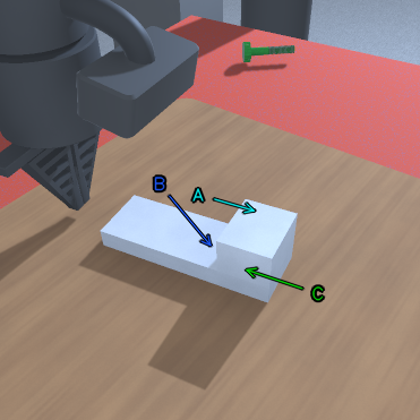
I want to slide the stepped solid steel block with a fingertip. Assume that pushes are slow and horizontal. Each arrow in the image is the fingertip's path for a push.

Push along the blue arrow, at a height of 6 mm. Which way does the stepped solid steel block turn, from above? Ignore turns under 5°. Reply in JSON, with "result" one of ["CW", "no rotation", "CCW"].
{"result": "CCW"}
